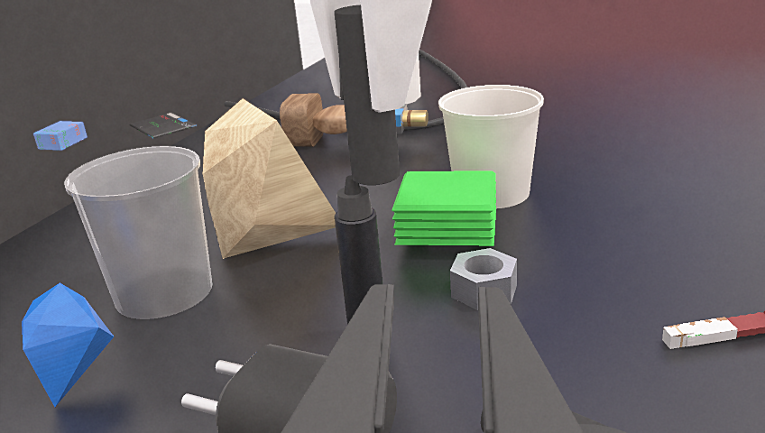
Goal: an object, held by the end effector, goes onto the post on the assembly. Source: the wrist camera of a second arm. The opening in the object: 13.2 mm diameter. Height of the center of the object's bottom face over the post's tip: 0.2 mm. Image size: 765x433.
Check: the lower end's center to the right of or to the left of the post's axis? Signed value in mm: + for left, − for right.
-8.8

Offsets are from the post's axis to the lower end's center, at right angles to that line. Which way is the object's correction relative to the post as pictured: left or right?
Left

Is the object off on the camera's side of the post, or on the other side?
the camera's side
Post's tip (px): [351, 177]
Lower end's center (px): [375, 175]
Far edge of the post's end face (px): [351, 175]
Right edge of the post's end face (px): [356, 176]
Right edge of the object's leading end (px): [399, 173]
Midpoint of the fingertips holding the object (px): [368, 103]
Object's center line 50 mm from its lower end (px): [362, 34]
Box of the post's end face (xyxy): [345, 175, 356, 179]
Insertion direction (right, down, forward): [0.08, 0.90, 0.44]
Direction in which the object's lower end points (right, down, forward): [0.08, 0.90, 0.44]
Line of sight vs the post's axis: 68°
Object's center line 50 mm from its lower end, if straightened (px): [362, 34]
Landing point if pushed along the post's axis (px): [375, 176]
